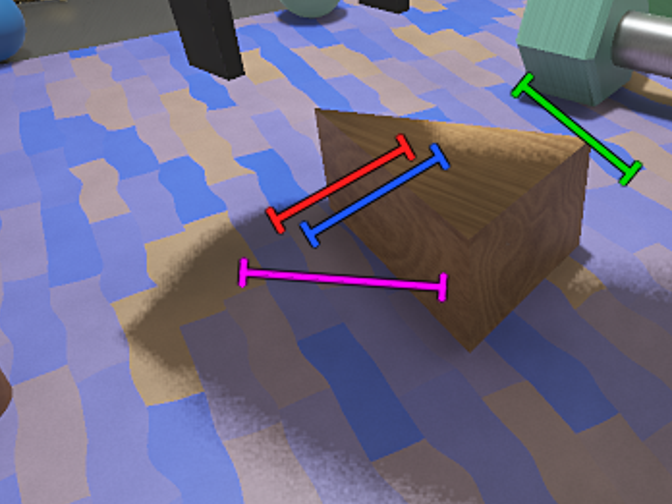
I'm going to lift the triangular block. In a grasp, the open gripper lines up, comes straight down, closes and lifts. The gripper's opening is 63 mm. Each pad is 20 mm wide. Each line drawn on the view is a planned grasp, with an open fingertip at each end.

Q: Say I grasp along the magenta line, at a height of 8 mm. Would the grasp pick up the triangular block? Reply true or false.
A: false
